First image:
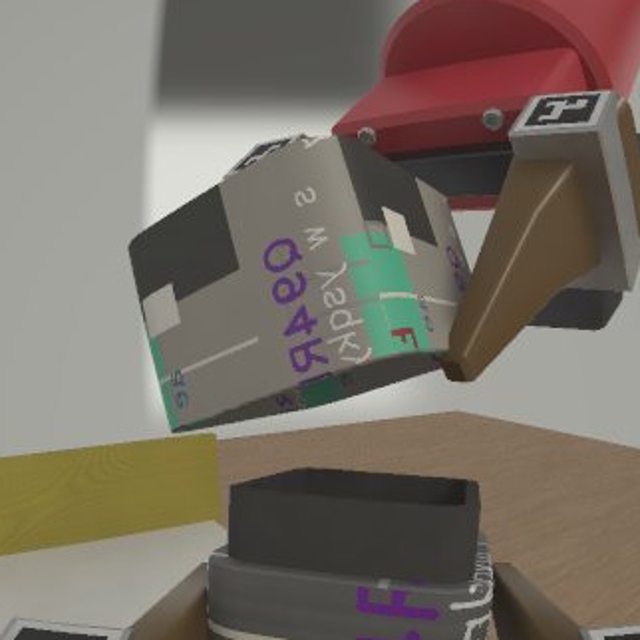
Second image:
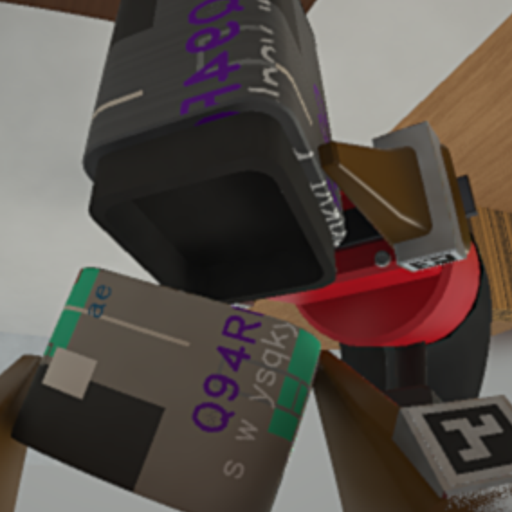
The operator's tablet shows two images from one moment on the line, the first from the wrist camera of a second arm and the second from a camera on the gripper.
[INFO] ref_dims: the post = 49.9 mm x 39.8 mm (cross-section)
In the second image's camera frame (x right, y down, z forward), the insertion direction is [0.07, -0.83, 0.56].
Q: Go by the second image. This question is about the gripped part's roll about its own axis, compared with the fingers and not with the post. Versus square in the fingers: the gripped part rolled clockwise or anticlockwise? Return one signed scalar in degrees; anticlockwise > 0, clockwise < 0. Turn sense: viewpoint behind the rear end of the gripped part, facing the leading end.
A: 12

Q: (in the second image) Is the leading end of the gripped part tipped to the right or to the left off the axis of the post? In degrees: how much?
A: 17 degrees right

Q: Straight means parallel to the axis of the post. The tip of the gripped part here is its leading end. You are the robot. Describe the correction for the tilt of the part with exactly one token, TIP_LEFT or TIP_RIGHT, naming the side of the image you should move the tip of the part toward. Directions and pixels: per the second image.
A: TIP_LEFT

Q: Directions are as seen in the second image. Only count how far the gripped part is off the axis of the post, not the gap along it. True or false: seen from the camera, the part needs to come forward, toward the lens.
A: True

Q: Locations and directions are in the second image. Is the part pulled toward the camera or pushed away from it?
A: pushed

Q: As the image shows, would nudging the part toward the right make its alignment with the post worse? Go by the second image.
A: No

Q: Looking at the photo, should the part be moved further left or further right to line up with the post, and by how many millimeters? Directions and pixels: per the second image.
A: Further right, 1.9 mm

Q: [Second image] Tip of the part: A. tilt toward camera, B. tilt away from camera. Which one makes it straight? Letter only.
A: B

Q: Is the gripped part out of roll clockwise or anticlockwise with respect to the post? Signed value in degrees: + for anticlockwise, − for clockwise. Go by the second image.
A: -17
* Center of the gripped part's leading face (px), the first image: [347, 387]
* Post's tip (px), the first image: [371, 484]
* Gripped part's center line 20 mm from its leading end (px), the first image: [317, 282]
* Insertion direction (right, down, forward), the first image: [-0.06, 1.00, 0.02]
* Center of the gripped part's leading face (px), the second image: [210, 337]
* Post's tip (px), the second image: [222, 248]
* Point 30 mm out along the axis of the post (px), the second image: [218, 386]
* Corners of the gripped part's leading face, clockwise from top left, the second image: [66, 257], [324, 330], [311, 391], [143, 340]
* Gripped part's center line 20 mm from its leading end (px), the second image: [176, 429]
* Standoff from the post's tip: 17.3 mm
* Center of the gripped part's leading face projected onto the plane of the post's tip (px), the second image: [213, 265]
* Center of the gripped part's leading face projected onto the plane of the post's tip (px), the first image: [341, 485]

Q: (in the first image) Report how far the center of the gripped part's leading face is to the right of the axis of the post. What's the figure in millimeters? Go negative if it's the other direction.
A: -5.4

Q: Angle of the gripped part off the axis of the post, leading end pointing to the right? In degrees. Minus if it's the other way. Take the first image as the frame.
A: 20

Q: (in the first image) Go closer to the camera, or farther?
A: Farther.

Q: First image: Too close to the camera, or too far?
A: Too close.
